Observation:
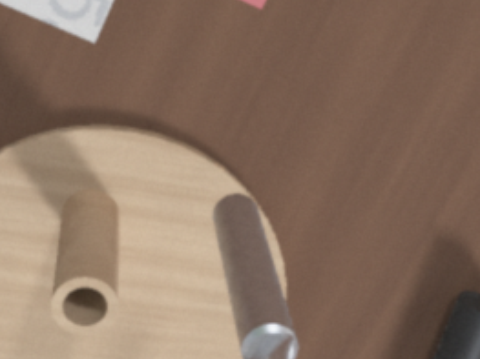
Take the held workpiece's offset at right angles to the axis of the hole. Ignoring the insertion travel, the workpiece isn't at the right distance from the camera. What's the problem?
It's too close to the camera.
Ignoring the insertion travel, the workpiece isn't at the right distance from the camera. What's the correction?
Move it farther from the camera.
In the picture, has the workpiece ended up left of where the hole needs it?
No
